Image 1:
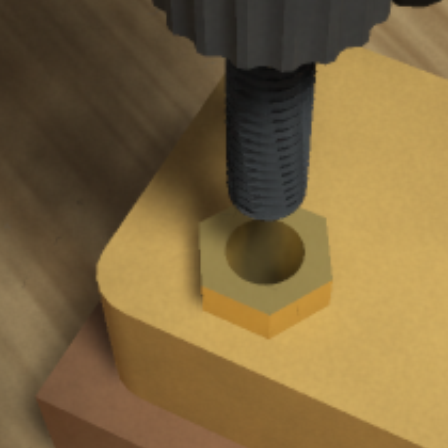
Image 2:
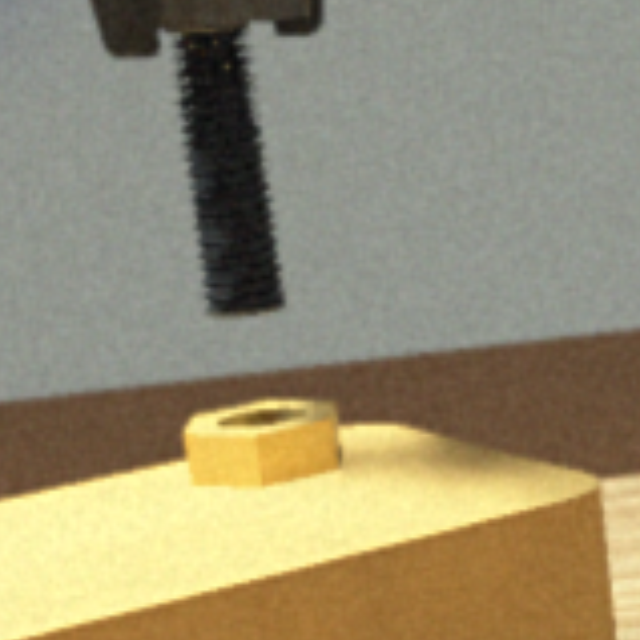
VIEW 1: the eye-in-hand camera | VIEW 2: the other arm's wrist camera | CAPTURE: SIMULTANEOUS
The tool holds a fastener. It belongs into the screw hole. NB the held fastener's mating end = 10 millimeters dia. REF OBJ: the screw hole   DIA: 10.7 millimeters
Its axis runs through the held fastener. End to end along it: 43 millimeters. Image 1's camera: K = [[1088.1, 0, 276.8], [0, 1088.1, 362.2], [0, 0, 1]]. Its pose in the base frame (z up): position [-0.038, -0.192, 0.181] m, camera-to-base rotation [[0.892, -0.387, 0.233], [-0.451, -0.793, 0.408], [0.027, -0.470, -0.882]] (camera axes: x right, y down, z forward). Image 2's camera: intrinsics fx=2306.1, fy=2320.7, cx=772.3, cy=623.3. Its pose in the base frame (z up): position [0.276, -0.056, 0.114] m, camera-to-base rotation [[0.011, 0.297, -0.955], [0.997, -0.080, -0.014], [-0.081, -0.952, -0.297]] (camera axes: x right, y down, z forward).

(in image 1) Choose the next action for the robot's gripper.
It's lined up and straight, so guide it straight in.
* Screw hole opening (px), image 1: [264, 251]
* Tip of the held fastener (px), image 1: [266, 190]
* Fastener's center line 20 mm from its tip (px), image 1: [270, 76]
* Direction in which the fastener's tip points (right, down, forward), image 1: [-0.03, 0.48, 0.88]
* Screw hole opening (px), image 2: [261, 417]
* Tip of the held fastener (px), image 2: [246, 310]
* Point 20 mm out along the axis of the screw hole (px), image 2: [236, 252]
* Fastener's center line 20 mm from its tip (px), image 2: [222, 140]
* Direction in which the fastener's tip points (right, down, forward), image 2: [0.07, 0.95, 0.30]
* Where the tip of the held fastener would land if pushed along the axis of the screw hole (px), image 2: [262, 417]
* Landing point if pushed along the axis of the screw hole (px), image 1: [265, 249]

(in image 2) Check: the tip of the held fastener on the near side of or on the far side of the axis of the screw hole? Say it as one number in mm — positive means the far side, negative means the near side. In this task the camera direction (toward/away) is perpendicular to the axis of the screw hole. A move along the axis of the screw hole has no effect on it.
-0.1
